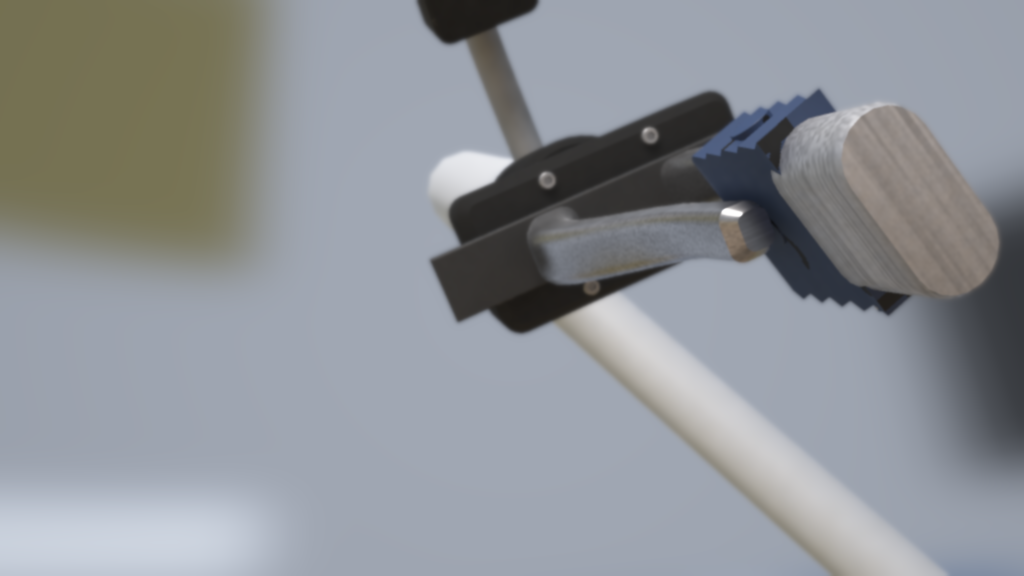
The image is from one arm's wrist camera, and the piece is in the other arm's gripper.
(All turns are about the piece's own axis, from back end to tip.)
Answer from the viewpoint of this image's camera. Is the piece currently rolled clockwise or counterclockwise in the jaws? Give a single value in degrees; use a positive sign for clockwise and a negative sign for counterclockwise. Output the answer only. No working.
-17
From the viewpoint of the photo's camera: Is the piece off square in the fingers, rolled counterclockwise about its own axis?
Yes
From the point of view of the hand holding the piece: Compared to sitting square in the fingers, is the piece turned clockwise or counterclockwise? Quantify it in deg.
Clockwise, 17°
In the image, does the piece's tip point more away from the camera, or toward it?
Toward
